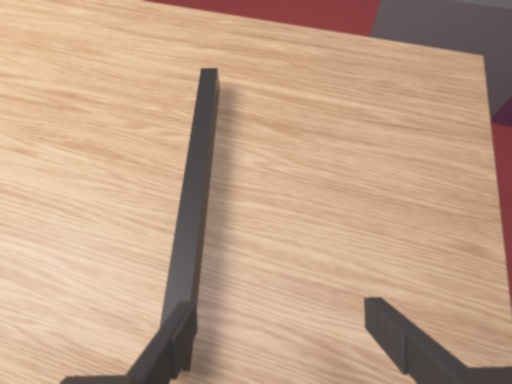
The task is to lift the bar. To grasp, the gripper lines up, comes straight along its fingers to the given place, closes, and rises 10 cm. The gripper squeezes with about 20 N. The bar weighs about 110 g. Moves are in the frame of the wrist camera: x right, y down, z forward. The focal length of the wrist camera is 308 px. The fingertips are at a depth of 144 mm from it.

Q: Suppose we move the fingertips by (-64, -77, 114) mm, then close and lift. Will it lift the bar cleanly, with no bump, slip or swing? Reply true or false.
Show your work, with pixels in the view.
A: Open fingertips: (146, 170) and (239, 167)
Their height above the table: 23 mm
Way in: clear.
The fingers overlap it by 6 mm from their tips.
Width at the pads: 17 mm
Once gripped, the pads press on it head-on.
Weight: about 110 g
Center of mass: (196, 184)
The pads can hold that.
Answer: true
